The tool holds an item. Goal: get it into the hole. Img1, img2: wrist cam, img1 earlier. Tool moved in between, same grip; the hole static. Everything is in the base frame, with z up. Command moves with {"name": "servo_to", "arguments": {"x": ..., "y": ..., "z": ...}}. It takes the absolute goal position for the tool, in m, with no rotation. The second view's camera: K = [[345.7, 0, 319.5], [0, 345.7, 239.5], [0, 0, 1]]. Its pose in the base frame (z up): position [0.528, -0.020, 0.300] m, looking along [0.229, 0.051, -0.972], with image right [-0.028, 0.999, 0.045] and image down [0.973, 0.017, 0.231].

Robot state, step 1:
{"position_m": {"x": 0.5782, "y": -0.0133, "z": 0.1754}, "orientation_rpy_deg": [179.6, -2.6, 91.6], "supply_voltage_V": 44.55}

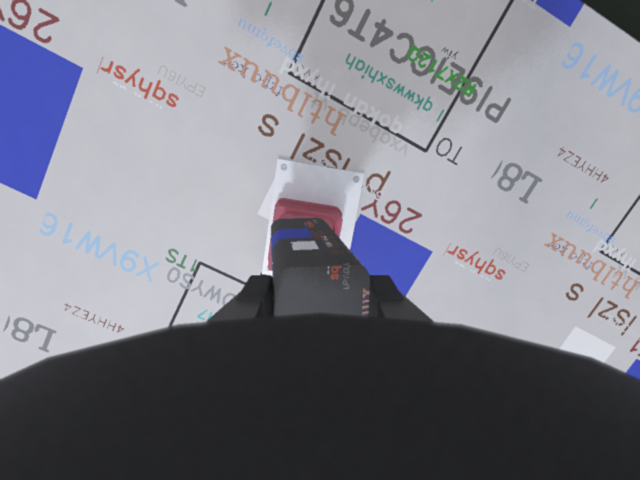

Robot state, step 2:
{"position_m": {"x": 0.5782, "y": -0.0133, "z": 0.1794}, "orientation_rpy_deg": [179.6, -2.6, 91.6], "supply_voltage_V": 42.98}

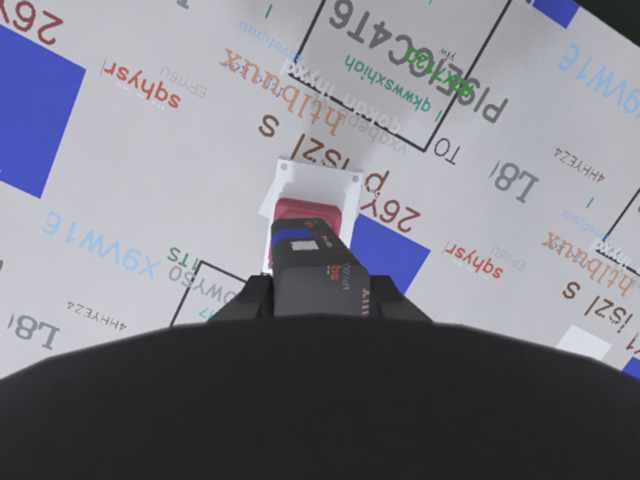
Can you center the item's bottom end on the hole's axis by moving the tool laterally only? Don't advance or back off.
{"name": "servo_to", "arguments": {"x": 0.5870, "y": -0.0099, "z": 0.1794}}
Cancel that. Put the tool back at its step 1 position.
{"name": "servo_to", "arguments": {"x": 0.5782, "y": -0.0133, "z": 0.1754}}
